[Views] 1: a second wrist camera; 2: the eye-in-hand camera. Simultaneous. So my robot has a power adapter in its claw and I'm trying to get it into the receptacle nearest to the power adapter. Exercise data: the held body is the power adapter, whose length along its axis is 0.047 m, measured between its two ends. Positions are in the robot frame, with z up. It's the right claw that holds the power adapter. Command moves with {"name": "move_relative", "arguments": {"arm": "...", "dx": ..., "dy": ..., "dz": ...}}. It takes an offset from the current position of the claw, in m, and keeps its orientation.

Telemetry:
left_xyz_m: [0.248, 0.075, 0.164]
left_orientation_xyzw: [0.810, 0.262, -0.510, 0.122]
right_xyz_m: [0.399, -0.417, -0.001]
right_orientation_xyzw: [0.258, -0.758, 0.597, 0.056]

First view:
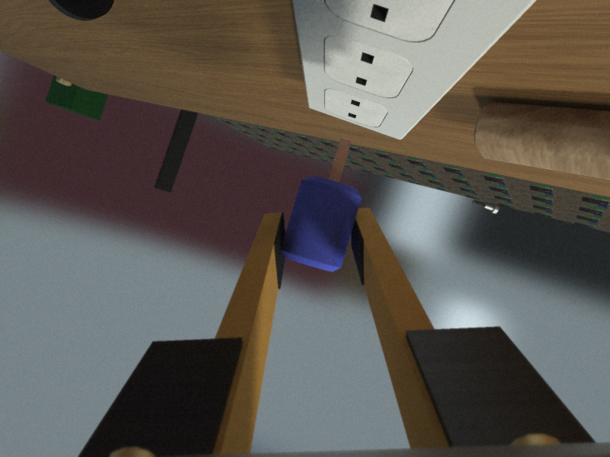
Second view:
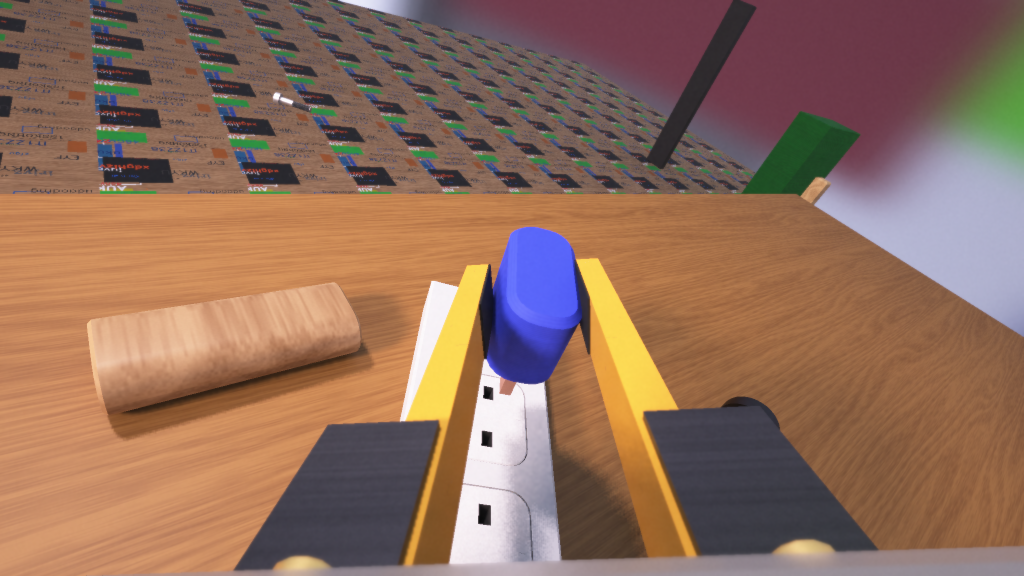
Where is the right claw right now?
[0.399, -0.417, -0.001]
